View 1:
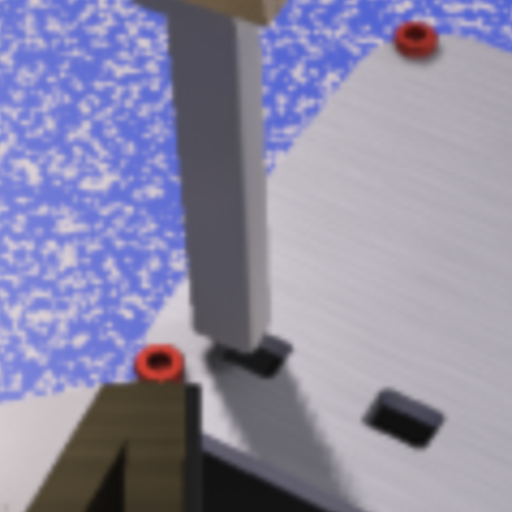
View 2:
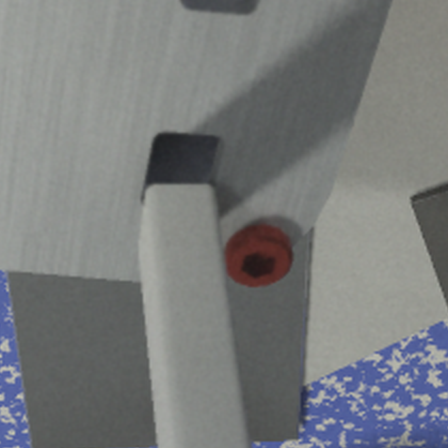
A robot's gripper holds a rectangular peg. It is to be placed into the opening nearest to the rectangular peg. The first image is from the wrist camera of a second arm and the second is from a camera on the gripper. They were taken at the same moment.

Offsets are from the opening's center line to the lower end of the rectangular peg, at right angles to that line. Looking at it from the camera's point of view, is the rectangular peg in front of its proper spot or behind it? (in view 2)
behind

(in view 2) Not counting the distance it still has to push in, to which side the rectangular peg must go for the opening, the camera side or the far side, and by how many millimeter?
To the camera side, 3 mm.

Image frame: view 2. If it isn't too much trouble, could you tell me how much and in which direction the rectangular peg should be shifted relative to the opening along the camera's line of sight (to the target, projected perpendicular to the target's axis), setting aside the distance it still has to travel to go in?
3 mm toward the camera

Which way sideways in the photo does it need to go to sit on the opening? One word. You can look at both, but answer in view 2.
right

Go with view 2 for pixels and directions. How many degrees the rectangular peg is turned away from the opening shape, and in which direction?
3.3° counterclockwise

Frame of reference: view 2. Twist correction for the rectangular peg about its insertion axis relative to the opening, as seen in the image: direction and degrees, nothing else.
clockwise 3.3°

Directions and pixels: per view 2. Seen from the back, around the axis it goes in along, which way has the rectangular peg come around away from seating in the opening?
Counterclockwise

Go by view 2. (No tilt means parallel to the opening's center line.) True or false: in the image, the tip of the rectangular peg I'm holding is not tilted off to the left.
False

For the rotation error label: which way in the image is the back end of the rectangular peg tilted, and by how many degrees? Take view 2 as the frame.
Right, 3.2°
